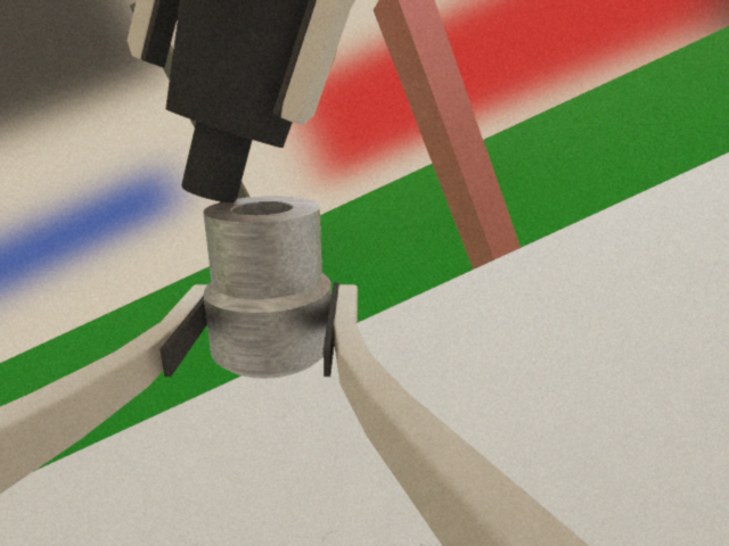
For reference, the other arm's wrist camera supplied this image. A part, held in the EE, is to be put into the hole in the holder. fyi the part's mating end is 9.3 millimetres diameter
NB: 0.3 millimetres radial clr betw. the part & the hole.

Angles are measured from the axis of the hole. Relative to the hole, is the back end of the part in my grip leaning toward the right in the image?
Yes
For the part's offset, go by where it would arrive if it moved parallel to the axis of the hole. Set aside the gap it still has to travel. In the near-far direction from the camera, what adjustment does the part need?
Move it nearer the camera.
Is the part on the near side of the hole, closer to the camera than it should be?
No
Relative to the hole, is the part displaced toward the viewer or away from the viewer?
Away from the viewer
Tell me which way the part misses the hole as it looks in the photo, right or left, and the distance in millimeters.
Left, 9 millimeters
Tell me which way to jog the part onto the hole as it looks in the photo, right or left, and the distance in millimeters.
Right, 9 millimeters
